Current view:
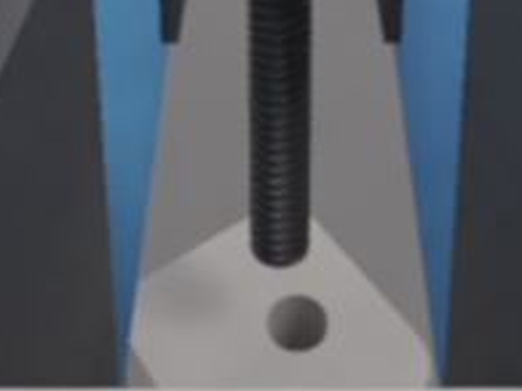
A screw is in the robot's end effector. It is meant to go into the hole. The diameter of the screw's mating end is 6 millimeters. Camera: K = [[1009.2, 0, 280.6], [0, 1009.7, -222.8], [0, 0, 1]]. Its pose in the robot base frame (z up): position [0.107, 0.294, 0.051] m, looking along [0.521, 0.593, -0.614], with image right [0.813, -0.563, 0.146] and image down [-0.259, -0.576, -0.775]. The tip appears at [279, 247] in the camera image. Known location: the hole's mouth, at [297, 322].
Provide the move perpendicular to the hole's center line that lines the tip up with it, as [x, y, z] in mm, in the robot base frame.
[1.3, -1.1, 0.3]
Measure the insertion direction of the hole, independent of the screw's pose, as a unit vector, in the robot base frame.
[0.00, -0.26, -0.97]
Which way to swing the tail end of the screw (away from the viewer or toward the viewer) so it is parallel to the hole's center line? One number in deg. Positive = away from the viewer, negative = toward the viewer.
-8
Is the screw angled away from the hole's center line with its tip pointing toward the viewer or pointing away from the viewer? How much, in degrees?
toward, 8 degrees
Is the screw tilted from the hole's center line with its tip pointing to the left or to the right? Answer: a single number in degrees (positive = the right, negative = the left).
0
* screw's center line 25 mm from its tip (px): [279, 18]
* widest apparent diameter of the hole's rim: 63 px
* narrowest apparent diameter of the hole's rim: 58 px
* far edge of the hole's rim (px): [297, 294]
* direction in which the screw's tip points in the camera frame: [0.00, 0.95, 0.31]
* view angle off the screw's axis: 47 degrees
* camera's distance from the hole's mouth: 11.5 cm
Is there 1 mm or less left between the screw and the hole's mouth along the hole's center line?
no
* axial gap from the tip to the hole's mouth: 10.8 mm
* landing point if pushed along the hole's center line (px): [280, 321]
